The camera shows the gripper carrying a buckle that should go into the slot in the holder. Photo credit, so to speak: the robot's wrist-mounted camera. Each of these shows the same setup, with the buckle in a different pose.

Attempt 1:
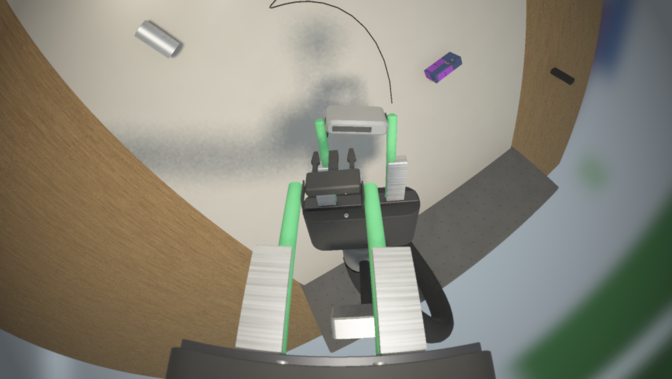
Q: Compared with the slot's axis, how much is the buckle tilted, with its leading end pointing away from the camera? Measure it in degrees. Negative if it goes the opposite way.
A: -8
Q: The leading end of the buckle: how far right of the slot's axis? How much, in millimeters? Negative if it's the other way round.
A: -14
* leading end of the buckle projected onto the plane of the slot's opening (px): (333, 129)

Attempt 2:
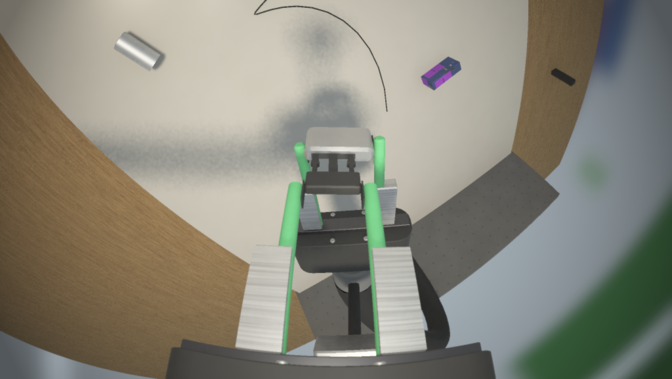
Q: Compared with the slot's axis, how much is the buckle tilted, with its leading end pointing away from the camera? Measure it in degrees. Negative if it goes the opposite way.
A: 0
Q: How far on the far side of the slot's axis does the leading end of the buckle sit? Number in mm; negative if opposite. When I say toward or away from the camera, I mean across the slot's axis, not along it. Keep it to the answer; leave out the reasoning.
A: 0
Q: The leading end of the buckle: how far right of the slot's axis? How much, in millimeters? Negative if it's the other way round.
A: 0
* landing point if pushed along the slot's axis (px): (333, 156)

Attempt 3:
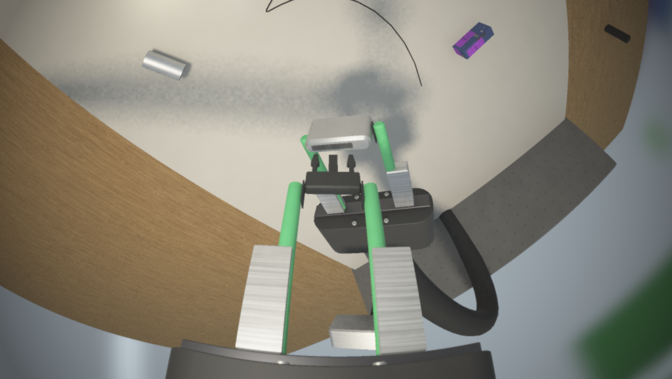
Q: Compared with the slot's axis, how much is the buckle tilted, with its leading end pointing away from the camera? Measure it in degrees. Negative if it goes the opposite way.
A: 7
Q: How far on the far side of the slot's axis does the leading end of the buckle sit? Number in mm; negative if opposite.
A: -1
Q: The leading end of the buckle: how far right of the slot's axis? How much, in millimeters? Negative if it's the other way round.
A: 3
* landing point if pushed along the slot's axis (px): (335, 146)

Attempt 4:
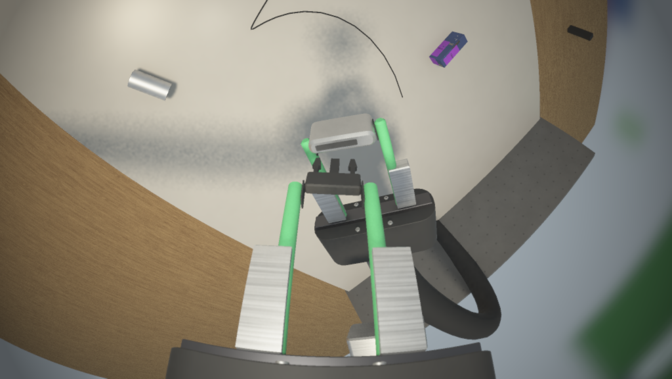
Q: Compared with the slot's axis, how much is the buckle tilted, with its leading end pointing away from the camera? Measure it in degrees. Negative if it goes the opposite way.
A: 7
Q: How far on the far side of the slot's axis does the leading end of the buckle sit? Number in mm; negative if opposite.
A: 6
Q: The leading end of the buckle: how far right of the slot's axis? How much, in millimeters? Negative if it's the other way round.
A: 0
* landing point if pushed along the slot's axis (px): (335, 151)

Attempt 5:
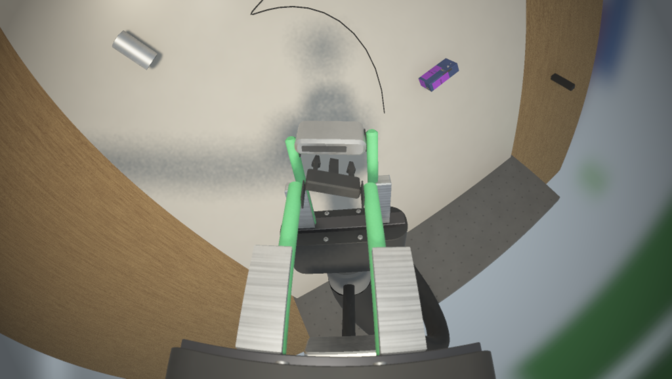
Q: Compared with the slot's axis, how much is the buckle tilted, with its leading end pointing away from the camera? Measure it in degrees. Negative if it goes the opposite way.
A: 5
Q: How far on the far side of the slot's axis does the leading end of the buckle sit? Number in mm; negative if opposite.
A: 10
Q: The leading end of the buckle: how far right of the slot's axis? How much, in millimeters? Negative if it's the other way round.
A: 7
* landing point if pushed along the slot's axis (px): (333, 160)

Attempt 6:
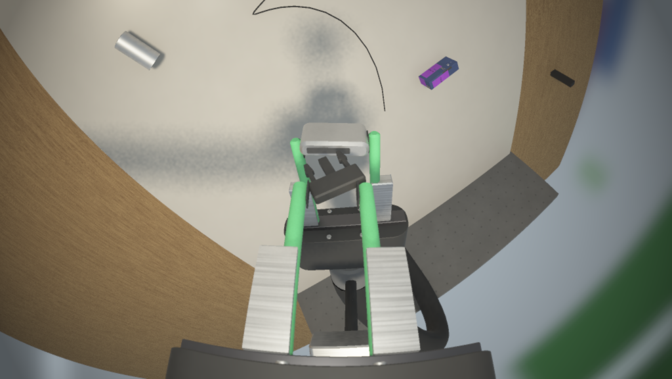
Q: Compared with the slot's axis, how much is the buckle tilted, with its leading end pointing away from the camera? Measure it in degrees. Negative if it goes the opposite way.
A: 3
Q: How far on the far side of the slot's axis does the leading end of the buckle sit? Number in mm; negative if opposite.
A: 3
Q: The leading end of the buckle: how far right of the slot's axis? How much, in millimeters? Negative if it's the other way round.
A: -4
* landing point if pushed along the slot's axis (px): (322, 153)

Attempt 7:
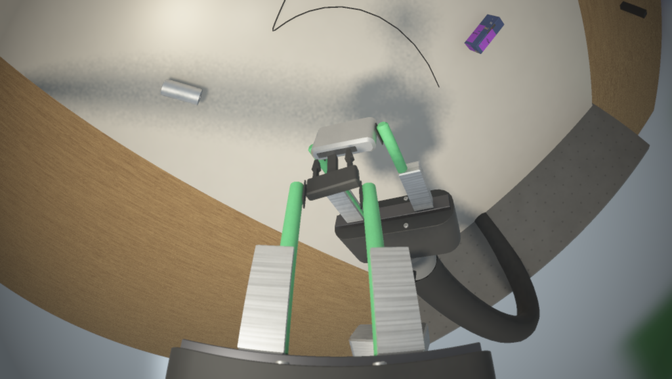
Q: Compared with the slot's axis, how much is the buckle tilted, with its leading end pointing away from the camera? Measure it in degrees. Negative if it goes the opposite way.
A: 6
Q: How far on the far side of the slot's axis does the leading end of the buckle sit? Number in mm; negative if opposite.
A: -3
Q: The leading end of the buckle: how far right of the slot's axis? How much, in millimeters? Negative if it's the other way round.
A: -2
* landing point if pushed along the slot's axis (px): (334, 149)

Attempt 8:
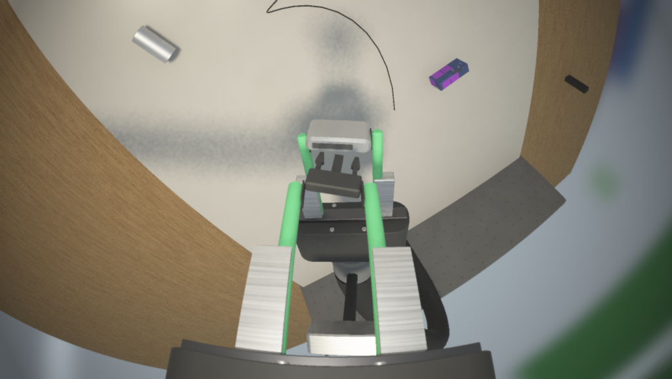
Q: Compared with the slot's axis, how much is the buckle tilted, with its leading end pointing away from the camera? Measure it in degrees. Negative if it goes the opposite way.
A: -1
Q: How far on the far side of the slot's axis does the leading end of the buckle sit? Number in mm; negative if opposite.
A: -3
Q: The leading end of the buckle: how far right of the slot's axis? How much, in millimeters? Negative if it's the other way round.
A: 6
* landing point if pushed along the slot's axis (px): (340, 144)
